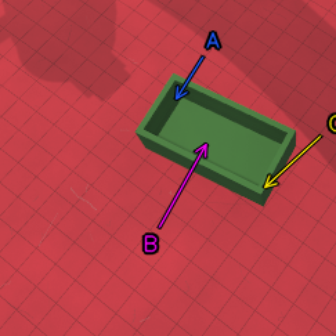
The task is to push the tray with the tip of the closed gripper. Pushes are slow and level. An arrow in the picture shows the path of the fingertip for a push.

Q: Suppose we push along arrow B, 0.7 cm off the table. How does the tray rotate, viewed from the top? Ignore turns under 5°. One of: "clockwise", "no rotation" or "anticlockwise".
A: clockwise
